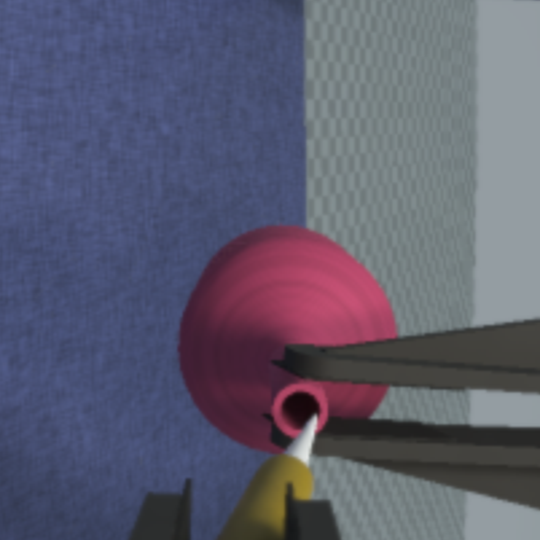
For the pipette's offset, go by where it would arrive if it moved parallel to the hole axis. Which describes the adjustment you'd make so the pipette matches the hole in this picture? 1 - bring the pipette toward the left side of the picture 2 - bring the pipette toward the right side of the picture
1

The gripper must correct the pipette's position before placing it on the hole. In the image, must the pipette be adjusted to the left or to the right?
To the left

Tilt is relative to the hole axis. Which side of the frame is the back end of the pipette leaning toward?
Left

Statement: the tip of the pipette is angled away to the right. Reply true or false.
true

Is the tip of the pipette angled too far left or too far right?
Too far right

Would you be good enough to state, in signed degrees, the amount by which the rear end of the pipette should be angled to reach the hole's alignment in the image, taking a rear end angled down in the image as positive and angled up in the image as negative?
+2°
